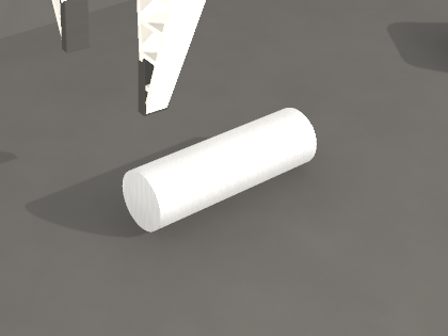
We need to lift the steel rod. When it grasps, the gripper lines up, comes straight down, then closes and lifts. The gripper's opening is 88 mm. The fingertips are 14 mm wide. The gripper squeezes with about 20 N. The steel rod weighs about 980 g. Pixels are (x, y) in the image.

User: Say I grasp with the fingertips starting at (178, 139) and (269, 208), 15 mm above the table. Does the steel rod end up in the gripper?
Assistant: Yes
